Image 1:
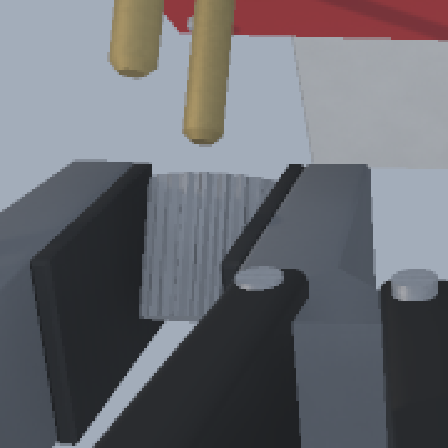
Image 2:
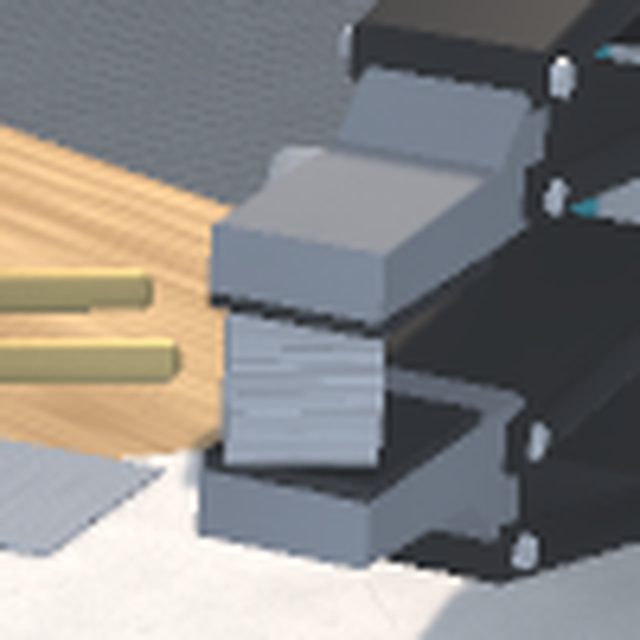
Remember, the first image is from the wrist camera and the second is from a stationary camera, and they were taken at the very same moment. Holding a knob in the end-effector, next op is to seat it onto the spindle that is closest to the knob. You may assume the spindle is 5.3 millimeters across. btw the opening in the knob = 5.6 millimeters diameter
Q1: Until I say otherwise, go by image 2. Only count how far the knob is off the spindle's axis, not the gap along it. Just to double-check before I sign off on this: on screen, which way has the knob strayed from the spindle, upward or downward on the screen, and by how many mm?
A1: Downward, 3.1 mm
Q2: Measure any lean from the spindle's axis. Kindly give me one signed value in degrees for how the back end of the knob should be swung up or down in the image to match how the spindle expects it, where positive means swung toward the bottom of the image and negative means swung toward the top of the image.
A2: -2°
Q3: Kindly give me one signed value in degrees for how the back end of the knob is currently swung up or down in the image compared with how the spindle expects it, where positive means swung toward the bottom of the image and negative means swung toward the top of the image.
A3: +2°
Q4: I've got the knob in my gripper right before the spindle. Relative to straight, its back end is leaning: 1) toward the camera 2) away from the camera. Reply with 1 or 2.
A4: 1
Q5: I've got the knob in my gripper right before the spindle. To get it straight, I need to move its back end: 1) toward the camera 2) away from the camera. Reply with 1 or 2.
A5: 2
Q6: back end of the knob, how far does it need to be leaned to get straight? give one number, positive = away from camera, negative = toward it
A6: +5°
